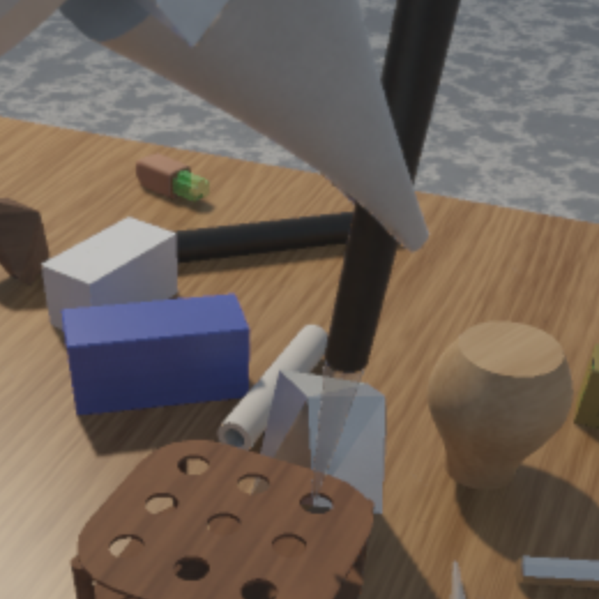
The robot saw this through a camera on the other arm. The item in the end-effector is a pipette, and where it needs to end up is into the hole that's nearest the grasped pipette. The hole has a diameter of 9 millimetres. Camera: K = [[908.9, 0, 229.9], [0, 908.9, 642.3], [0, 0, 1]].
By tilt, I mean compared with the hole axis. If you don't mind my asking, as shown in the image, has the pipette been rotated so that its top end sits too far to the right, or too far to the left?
Its top end sits 5° too far to the right.
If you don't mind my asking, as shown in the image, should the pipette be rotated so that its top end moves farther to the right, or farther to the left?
Its top end should move 5° farther to the left.
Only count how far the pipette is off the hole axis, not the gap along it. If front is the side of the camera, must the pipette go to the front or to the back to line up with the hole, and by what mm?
To the front, 3.0 mm.
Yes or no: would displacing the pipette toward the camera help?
Yes
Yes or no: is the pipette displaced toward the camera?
No
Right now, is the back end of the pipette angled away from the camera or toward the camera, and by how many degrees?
Toward the camera, 7 degrees
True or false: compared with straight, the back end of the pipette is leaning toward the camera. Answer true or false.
true
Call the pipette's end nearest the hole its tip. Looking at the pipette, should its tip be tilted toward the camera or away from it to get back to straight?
toward
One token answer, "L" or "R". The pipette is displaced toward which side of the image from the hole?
R
